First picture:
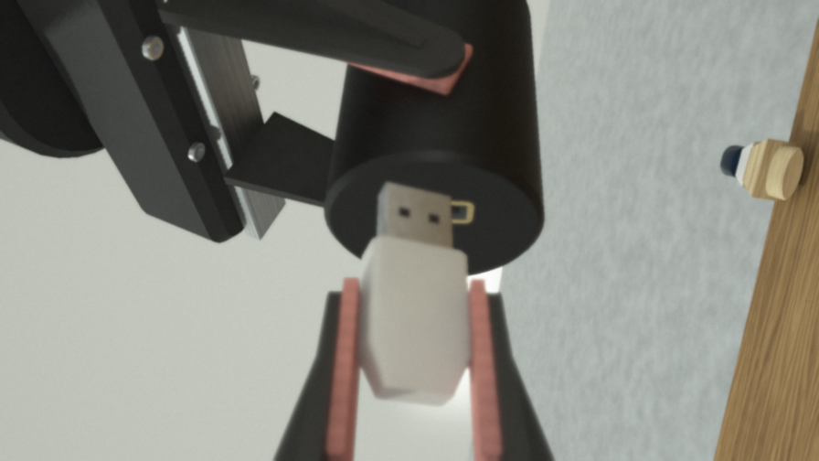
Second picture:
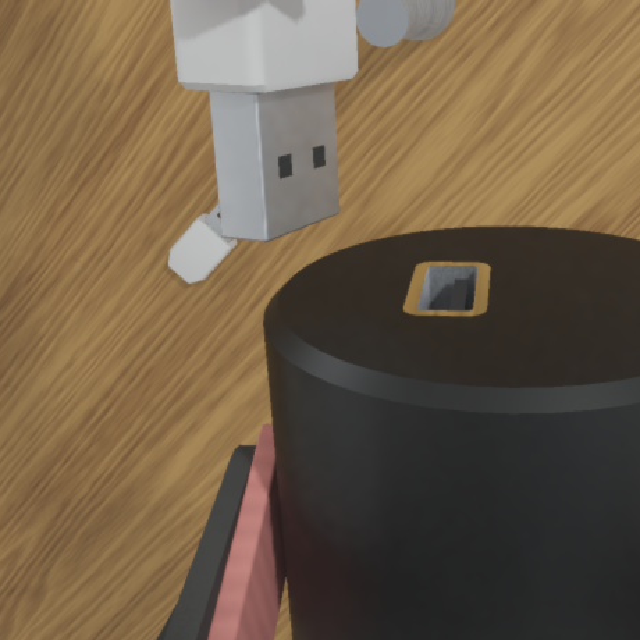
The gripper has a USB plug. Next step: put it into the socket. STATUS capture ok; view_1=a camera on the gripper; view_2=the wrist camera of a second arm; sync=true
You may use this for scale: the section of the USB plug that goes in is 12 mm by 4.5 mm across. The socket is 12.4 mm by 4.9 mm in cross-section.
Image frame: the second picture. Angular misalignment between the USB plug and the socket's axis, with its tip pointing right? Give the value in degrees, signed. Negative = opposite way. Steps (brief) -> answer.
Tip at (284, 225)
10 mm back along its center line: (276, 107)
If it were straight, that would be at (274, 108)
The difference has a component of 0.8 px right
At about 12.26 px/mm, that's 0.8 / 12.26 = 0.1 mm
Its rear end leans asin(0.1 / 10) = 1° that way, so its tip points left
=> -1
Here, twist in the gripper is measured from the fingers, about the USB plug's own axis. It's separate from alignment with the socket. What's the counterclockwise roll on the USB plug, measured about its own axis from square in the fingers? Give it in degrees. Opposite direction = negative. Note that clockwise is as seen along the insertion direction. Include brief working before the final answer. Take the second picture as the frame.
Across its tip, its midline runs from (262, 223) to (306, 227)
Square in the fingers, that would run from (258, 225) to (310, 225)
So it's rolled about 20° clockwise
=> -20
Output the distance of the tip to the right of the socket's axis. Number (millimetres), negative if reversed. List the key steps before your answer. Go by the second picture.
Tip at (284, 225), socket at (449, 287)
Gap along the axis ≈ 6.8 mm
Pushed straight in, it lands at (290, 299)
Its miss has a component of 159.5 px left
Scale that way ≈ 11.04 px/mm
Offset = 159.5 / 11.04 = 14.4 mm
=> -14.4
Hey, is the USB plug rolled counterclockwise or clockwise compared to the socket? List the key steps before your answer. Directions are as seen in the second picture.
Across its tip, its midline runs from (262, 223) to (306, 227)
Matched to the socket, that would run from (258, 225) to (310, 225)
So it's rolled about 20° clockwise
=> clockwise
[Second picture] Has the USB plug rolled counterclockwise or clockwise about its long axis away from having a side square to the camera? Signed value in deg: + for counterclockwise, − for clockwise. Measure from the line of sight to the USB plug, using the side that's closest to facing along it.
-34
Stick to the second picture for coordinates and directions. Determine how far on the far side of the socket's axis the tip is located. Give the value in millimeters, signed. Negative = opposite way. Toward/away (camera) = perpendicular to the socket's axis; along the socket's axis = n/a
-1.7
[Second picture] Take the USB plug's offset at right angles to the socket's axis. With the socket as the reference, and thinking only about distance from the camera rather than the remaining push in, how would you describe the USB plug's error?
Closer to the camera than the target
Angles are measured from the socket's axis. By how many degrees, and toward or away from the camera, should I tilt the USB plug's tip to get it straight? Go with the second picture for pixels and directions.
3 degrees, away from the camera.
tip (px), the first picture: (414, 195)
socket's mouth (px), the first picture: (435, 211)
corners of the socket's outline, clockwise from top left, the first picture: (404, 202), (468, 205), (466, 219), (404, 217)
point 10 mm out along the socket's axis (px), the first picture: (433, 254)
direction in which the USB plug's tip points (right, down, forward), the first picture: [0.01, -0.83, 0.56]
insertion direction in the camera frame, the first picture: [0.06, -0.83, 0.55]
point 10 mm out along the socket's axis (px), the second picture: (447, 181)
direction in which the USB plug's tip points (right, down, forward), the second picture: [-0.01, 0.94, 0.35]
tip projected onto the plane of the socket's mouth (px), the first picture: (416, 165)
